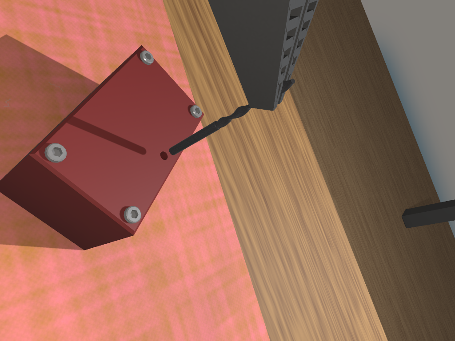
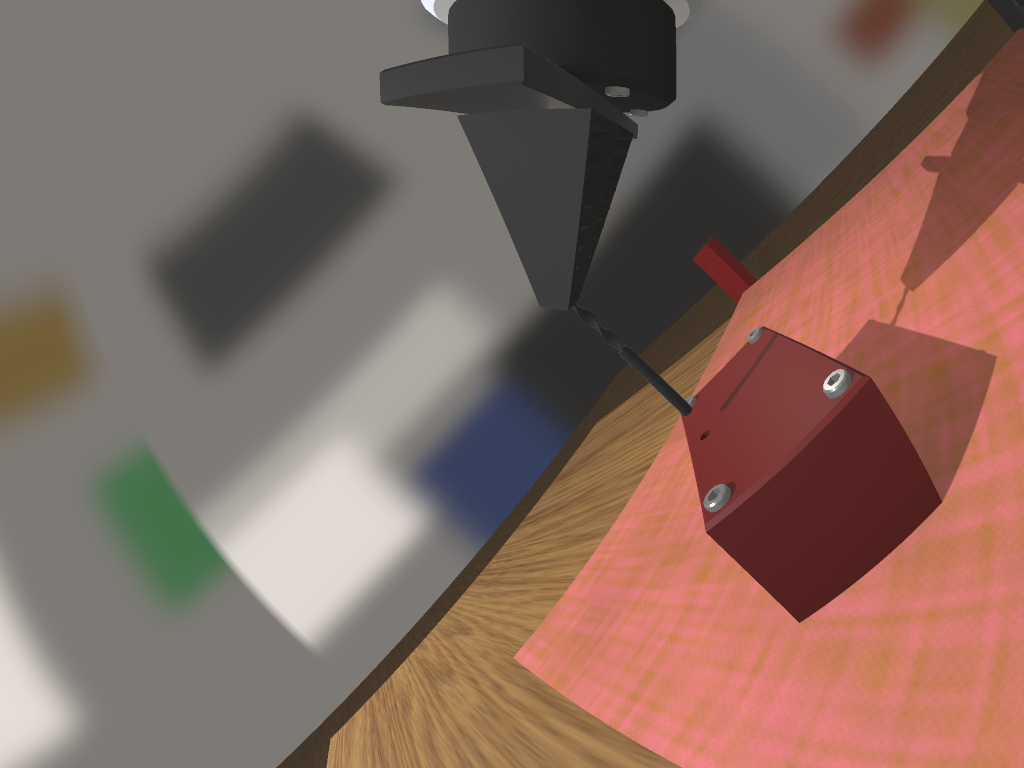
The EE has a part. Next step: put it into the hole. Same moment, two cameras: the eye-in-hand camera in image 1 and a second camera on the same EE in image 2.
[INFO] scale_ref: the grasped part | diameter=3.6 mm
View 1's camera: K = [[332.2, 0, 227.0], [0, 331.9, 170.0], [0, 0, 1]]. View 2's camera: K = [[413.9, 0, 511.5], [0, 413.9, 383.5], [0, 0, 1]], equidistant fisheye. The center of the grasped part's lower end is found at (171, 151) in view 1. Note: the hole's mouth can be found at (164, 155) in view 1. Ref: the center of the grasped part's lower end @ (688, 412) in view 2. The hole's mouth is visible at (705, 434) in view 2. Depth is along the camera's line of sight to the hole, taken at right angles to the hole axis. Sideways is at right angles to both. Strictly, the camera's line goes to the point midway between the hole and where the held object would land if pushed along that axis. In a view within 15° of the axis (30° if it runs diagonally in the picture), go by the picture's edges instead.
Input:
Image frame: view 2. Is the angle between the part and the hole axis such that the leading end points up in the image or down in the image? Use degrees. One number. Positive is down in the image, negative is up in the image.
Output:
0
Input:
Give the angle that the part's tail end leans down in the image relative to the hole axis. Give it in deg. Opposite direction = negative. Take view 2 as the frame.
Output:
0
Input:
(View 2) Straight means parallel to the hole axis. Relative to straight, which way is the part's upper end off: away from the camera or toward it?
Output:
Its upper end is off toward the camera.
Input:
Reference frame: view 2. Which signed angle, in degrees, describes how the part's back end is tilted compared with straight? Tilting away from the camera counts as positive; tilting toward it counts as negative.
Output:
-4°
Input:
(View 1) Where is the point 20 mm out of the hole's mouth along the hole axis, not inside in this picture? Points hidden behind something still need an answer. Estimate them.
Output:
(193, 140)
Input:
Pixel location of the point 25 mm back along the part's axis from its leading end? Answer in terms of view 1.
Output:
(213, 127)
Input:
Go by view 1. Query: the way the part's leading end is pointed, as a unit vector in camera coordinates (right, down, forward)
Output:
[-0.74, 0.34, 0.59]
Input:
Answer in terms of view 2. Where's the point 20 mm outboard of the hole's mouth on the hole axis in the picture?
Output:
(658, 388)
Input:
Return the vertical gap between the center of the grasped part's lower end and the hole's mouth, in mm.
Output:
8.1
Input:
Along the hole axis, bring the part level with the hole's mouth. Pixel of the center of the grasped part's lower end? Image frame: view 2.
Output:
(706, 430)
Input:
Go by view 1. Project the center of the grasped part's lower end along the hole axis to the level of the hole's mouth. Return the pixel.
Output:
(160, 157)
